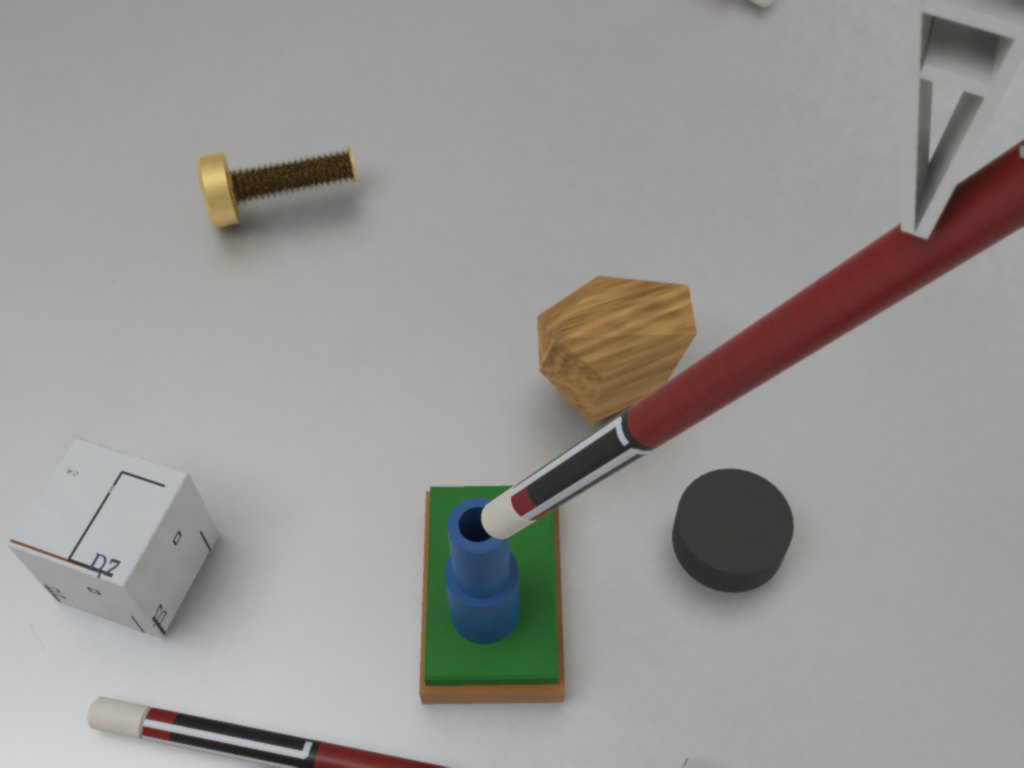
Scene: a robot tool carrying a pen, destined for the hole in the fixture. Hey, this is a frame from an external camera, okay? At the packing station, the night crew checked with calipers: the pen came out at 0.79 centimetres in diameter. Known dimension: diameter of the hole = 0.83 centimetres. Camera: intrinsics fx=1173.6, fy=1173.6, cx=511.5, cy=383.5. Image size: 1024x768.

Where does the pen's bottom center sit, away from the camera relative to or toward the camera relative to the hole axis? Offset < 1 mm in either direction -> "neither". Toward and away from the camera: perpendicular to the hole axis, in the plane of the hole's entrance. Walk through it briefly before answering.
Bottom at (497, 521), hole at (477, 524)
Gap along the axis ≈ 13.0 mm
Pushed straight in, it lands at (498, 548)
Its miss has a component of 25.3 px toward the camera
Scale that way ≈ 4.3 px/mm
Offset = 25.3 / 4.3 = 5.9 mm
Answer: Toward

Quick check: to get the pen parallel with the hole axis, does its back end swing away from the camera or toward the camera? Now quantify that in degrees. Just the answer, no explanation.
Away, 11°

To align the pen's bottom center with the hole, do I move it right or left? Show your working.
Bottom at (497, 521), hole at (477, 524)
Gap along the axis ≈ 13.0 mm
Pushed straight in, it lands at (498, 548)
Its miss has a component of 19.0 px right
Scale that way ≈ 4.73 px/mm
Offset = 19.0 / 4.73 = 4.0 mm
Answer: Left
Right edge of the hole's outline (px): (497, 523)
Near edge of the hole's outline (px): (478, 542)
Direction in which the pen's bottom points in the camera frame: [-0.43, 0.36, 0.83]
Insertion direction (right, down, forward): [0.01, 0.54, 0.84]
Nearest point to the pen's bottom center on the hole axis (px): (475, 496)
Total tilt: 27°
